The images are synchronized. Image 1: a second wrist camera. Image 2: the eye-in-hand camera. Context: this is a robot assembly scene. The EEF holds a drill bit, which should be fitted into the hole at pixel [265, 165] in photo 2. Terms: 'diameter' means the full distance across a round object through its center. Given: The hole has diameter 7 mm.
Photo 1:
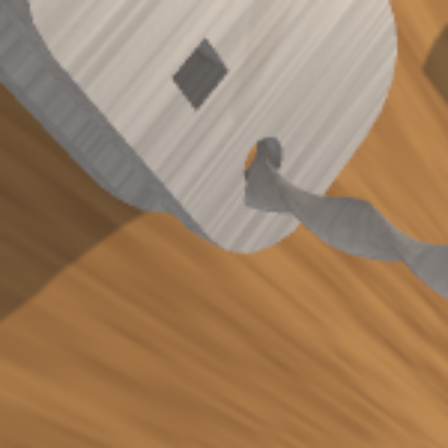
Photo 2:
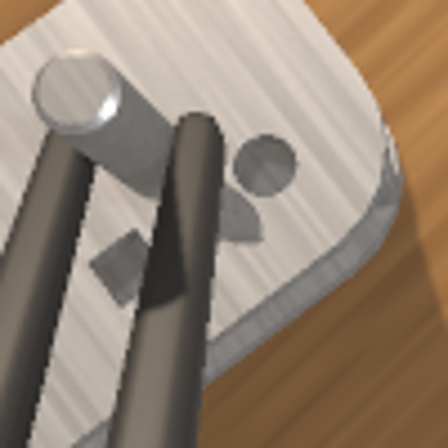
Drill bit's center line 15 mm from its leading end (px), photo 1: (352, 225)
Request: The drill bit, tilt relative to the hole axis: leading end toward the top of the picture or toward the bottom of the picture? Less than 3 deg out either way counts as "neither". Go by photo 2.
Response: neither
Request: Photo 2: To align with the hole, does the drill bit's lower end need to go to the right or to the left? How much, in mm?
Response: Right, 1.9 mm
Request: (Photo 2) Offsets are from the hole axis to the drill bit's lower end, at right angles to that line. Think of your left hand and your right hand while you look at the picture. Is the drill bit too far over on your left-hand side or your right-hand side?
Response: It's too far over on the left-hand side.
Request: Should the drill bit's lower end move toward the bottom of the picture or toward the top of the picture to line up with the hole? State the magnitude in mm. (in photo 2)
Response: Up, 8.1 mm
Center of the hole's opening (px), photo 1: (263, 162)
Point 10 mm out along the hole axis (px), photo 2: (248, 146)
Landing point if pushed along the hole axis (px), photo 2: (244, 238)
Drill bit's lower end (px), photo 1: (254, 182)
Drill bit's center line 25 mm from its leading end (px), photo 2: (183, 184)
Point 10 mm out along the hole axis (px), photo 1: (324, 188)
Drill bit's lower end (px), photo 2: (234, 229)
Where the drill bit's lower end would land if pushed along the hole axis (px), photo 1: (217, 165)
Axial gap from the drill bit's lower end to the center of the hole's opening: 5.9 mm
